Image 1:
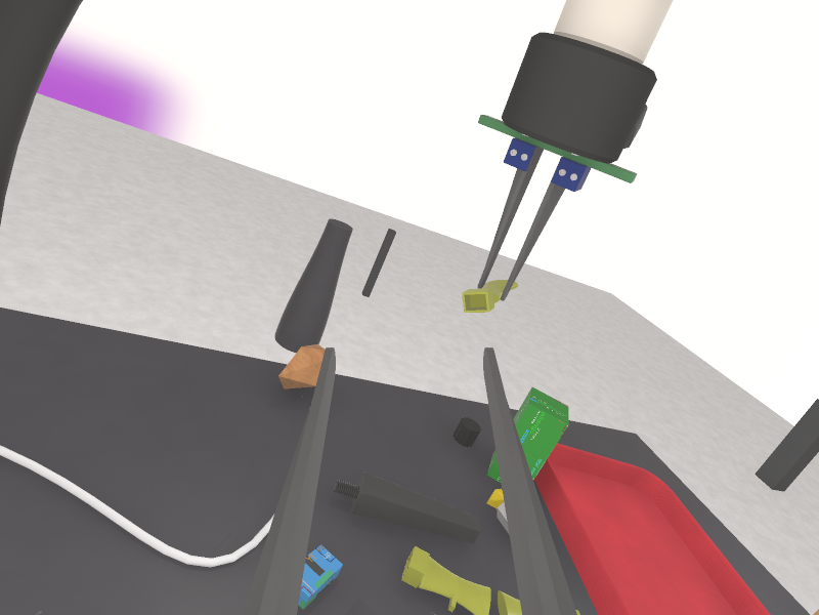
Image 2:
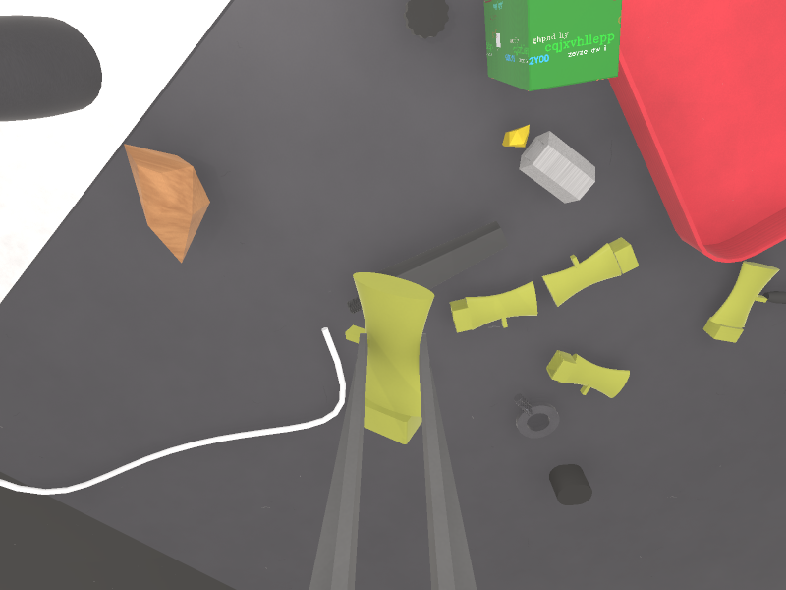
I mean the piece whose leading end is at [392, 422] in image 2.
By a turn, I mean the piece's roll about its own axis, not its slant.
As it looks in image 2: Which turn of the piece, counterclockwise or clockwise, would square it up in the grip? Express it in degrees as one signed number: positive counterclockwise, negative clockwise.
29
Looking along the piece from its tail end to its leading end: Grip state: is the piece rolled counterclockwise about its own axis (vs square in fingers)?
No
